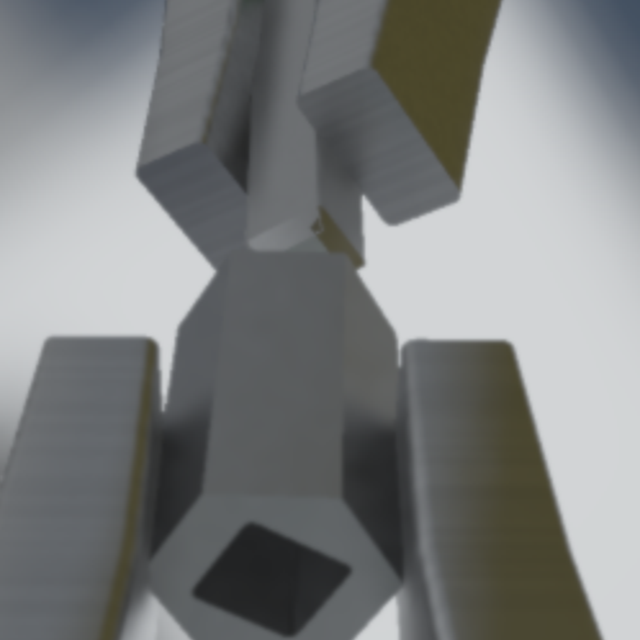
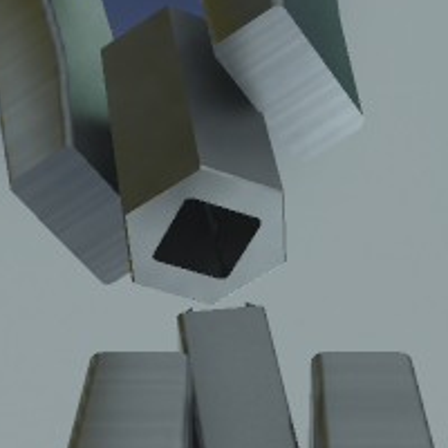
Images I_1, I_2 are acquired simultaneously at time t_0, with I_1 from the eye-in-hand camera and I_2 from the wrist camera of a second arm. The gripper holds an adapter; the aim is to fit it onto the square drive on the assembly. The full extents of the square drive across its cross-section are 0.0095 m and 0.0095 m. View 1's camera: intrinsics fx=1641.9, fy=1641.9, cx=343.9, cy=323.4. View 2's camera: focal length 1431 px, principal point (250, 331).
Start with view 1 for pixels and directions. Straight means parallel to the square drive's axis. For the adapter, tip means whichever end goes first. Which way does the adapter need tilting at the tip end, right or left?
Left
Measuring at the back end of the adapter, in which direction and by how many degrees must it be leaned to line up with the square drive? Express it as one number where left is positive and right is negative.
-2.0°
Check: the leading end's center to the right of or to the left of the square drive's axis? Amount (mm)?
2 mm left
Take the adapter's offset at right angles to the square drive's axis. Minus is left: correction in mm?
2 mm
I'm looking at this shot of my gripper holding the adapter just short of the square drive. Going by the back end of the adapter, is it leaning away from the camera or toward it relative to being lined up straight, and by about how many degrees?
Toward the camera, 3.7°
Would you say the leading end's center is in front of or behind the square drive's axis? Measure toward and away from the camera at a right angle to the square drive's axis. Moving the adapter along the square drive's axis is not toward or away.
in front
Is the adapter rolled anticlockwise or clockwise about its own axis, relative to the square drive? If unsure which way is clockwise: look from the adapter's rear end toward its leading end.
anticlockwise
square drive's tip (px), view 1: (306, 265)
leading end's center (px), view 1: (287, 328)
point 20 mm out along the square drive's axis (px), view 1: (307, 396)
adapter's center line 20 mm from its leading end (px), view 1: (278, 466)
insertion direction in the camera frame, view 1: [-0.02, -0.64, 0.76]
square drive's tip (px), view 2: (219, 332)
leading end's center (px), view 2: (206, 239)
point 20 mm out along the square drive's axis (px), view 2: (198, 226)
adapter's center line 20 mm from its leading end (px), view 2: (186, 137)
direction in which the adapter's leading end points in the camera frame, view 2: [0.15, 0.69, -0.71]
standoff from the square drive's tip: 13 mm
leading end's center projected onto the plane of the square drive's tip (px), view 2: (221, 309)
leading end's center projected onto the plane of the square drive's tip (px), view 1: (287, 246)
